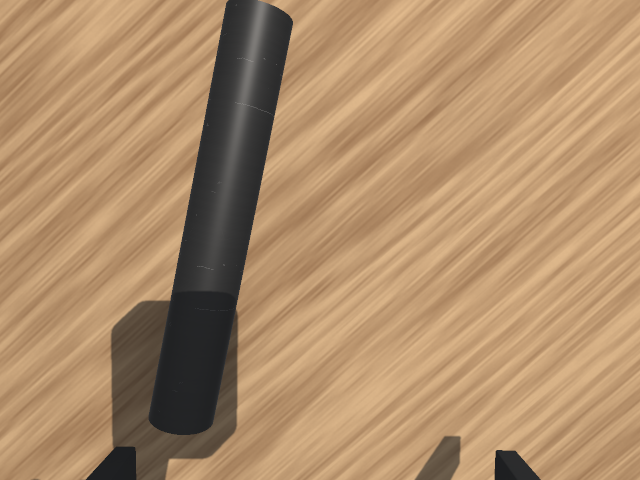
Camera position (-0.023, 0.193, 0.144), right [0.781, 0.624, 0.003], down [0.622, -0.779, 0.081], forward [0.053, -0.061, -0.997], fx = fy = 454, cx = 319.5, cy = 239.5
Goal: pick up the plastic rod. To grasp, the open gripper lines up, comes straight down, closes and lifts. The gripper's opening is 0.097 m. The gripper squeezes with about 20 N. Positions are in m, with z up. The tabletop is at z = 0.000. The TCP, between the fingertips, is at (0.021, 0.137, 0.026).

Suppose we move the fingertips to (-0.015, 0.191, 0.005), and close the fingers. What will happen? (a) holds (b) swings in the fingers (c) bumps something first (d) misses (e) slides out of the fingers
a
